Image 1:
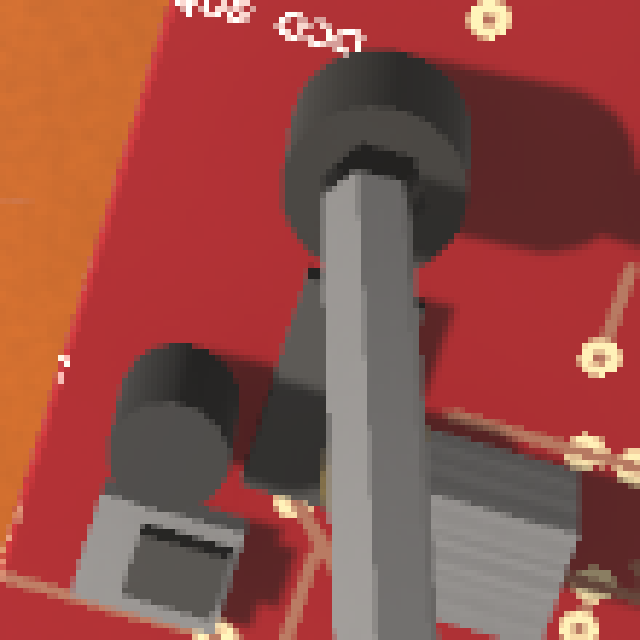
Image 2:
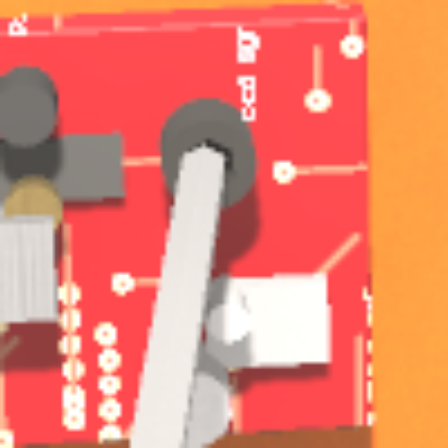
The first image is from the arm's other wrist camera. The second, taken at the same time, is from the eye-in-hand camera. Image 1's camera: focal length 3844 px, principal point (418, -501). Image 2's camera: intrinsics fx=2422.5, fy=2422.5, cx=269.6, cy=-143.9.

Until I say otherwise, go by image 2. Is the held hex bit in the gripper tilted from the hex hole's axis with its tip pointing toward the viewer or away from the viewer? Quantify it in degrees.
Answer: Toward, 6°
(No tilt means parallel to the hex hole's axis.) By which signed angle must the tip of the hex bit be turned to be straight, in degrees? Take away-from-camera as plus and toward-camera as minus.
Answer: +6°
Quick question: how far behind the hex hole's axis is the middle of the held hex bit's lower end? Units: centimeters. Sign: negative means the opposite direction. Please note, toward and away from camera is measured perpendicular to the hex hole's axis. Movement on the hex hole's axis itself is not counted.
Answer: -0.02
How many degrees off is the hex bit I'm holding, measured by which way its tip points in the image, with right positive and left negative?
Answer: 8°
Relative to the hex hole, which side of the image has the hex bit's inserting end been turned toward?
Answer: Right
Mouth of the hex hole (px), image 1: (374, 192)
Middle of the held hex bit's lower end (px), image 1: (366, 205)
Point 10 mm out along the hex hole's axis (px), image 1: (361, 304)
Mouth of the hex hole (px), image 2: (209, 165)
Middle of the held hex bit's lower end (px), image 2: (204, 165)
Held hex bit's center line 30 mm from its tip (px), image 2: (172, 357)
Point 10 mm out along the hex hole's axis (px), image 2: (216, 208)
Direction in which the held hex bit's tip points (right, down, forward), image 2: [0.05, -0.33, 0.94]
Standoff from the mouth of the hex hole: 0.04 cm
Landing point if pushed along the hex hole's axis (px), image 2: (203, 163)
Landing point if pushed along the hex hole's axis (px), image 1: (367, 200)
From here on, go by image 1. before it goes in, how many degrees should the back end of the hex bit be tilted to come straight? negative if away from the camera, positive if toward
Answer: +9°
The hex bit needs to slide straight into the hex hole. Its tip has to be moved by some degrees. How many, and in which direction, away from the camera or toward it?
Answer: 9 degrees, away from the camera.
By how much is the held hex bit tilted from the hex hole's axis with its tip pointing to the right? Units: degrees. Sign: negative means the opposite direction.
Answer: -5
